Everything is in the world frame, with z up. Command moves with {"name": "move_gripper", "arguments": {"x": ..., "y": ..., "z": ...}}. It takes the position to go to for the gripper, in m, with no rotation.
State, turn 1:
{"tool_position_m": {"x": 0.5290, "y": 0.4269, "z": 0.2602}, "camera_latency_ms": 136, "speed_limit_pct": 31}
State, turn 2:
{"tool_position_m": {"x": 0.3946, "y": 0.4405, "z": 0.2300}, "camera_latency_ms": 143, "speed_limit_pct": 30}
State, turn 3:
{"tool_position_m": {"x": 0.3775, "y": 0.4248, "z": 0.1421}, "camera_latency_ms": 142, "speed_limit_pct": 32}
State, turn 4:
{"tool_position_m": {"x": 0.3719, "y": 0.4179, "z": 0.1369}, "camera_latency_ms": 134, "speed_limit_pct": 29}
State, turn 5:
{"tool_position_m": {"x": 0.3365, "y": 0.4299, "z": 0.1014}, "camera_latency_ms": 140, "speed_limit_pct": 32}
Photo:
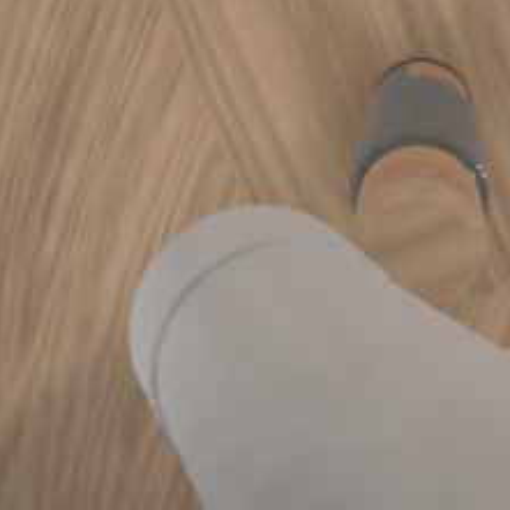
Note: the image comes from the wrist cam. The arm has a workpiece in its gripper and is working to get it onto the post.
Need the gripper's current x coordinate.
0.3365
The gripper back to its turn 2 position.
{"name": "move_gripper", "arguments": {"x": 0.3946, "y": 0.4405, "z": 0.2300}}
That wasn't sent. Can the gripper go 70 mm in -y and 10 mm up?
{"name": "move_gripper", "arguments": {"x": 0.3365, "y": 0.3599, "z": 0.1114}}
